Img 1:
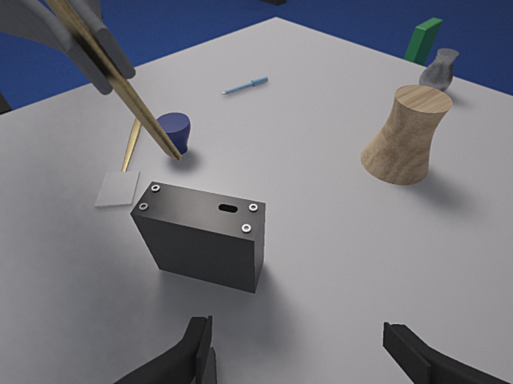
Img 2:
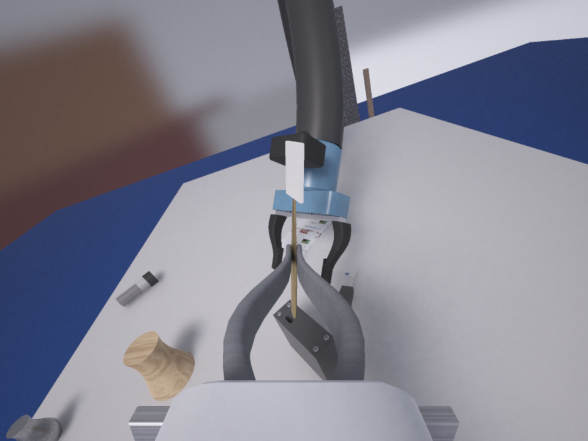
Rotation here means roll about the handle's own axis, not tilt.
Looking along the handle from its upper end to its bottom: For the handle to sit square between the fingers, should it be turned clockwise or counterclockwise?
clockwise

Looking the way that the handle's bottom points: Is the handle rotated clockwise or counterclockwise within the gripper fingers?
counterclockwise

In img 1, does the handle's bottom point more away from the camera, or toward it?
away

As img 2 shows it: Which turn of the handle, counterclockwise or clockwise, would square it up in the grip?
clockwise
